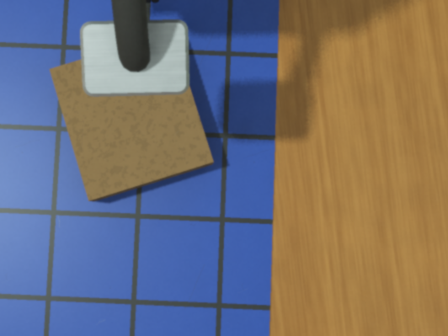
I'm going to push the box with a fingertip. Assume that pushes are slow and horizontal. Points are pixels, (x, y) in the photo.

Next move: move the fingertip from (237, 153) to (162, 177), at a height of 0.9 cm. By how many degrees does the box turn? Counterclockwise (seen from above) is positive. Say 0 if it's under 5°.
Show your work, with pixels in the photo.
In the photo, it goes mostly left.
The center of mass is at (132, 117).
The push's line passes below the center of mass.
Pushing left, below the center of mass, turns it clockwise.
Answer: -29
